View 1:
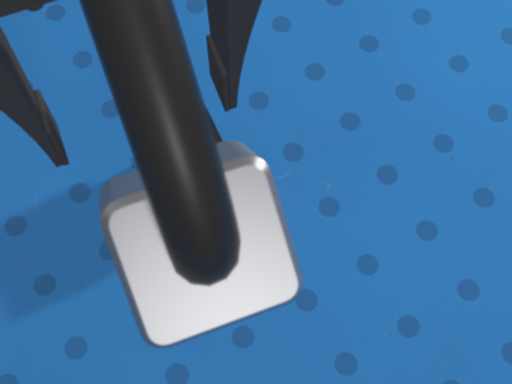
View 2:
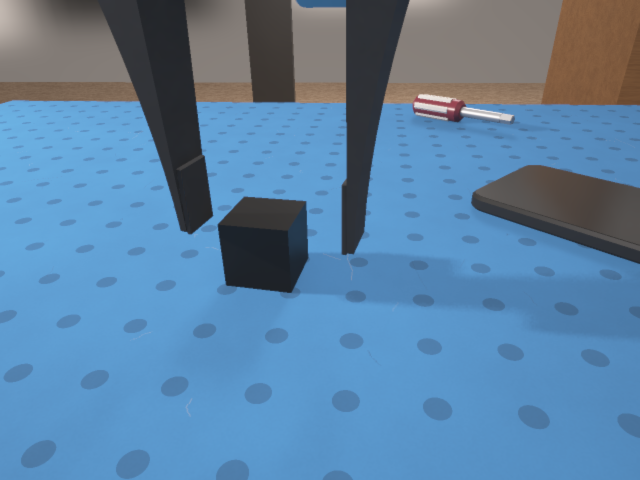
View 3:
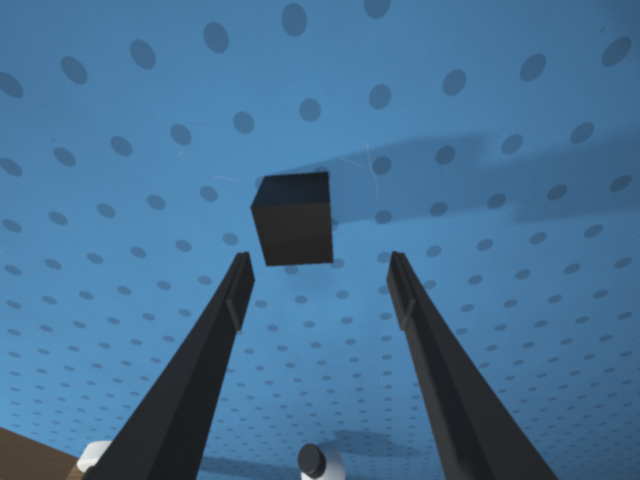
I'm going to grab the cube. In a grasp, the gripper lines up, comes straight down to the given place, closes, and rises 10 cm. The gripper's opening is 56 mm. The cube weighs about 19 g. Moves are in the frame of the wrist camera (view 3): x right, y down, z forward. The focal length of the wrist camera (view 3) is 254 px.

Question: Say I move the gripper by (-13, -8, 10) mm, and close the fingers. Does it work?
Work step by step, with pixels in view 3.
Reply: Open fingertips: (229, 245) and (354, 245)
Their height above the table: 14 mm
Way in: clear.
The fingers overlap it by 14 mm from their tips.
Width at the pads: 27 mm
Once gripped, the pads press on it head-on.
Weight: about 19 g
Center of mass: (297, 218), 12 mm horizontally from the middle of where it's gripped
The pads can hold that.
Answer: Yes.

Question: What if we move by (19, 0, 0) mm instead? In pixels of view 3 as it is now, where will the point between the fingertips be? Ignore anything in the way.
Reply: (367, 265)

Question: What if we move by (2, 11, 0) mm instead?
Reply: (325, 291)
